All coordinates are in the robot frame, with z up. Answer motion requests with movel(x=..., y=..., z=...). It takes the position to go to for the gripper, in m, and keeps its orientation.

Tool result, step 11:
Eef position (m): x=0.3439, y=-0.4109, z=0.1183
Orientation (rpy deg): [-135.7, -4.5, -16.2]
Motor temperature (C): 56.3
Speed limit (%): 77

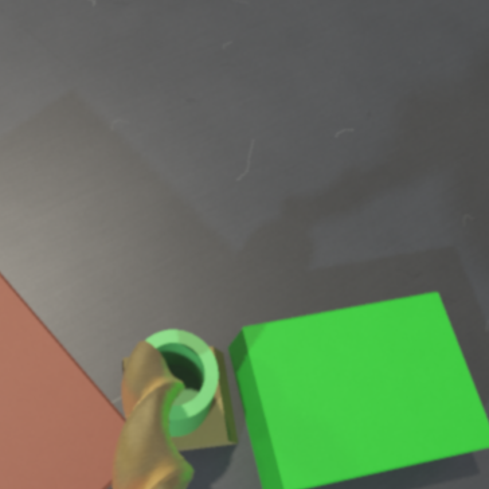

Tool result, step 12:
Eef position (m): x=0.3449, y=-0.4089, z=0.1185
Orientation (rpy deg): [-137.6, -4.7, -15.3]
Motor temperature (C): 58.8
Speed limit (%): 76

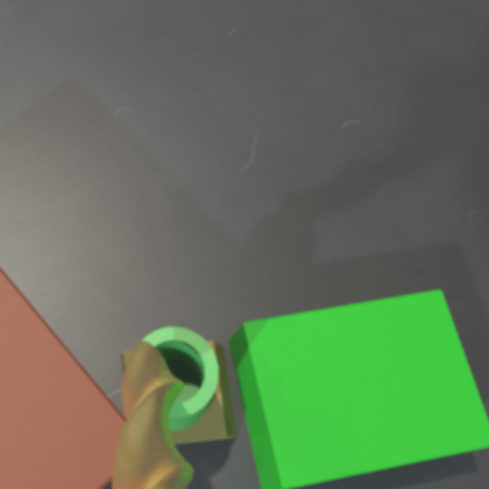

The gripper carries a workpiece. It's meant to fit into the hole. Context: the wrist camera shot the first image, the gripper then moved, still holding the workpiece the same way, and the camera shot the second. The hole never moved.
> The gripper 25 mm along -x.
movel(x=0.3199, y=-0.4089, z=0.1185)
